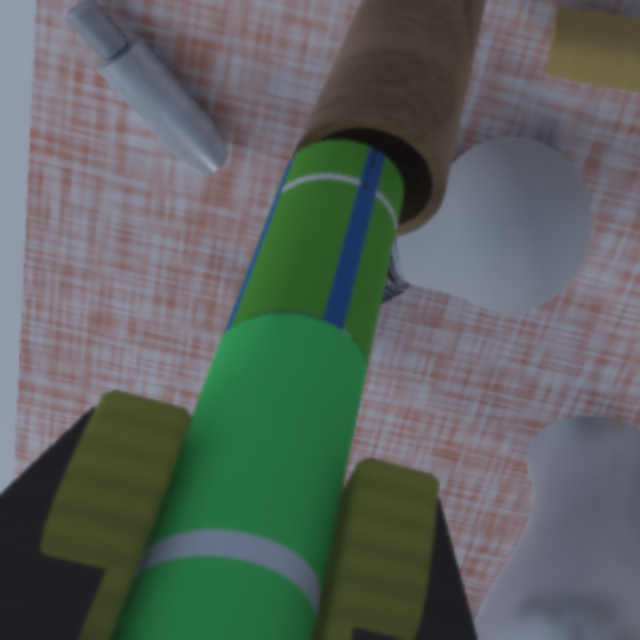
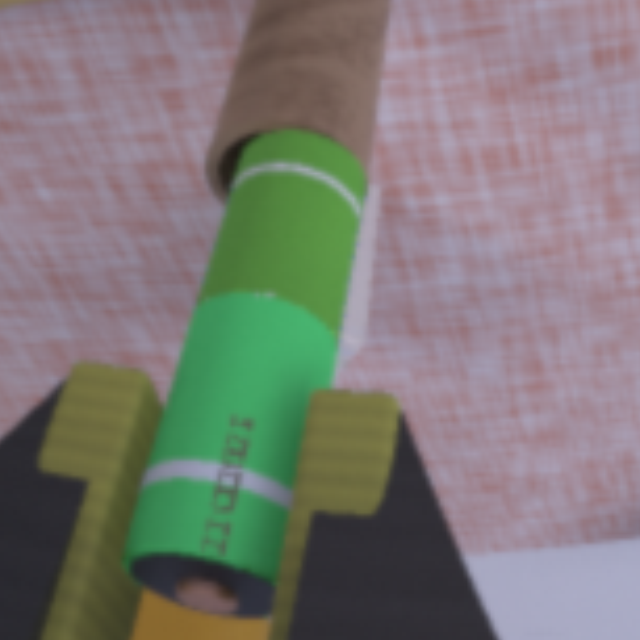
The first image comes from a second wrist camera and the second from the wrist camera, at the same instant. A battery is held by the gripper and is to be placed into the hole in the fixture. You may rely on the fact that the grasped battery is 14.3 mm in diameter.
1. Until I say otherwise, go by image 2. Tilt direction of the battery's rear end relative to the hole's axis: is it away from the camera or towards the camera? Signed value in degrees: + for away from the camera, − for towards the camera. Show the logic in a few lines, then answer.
Tip at (303, 175)
50 mm back along its center line: (207, 588)
If it were straight, that would be at (234, 591)
The difference has a component of 2.8 px away from the camera
At about 4.19 px/mm, that's 2.8 / 4.19 = 0.7 mm
Its rear end leans asin(0.7 / 50) = 1° that way, so its tip points towards the camera
=> 1

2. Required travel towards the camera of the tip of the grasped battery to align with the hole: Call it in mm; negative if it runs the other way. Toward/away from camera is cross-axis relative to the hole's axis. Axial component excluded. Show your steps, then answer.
Image 2: tip at (303, 175), hole at (285, 181)
Image 1: tip at (344, 184), hole at (367, 179)
Let g be the gap along the axis, d the offset away from image 2's camera, and s the offset to the right in image 2
s ≈ 1.9 mm
In image 2 it looks -1.1 mm out along the axis: 0.72 g + 0.69 d - 0.01 s = -1.1
In image 1 it looks 1.2 mm out along the axis: 0.71 g - 0.66 d - 0.25 s = 1.2
Solving: g = 0.5 mm, d = -2.0 mm
=> -2.0
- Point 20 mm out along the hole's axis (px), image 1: (320, 327)
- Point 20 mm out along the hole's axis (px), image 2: (258, 319)
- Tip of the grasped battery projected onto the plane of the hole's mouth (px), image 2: (304, 172)
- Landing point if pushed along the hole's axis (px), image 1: (345, 181)
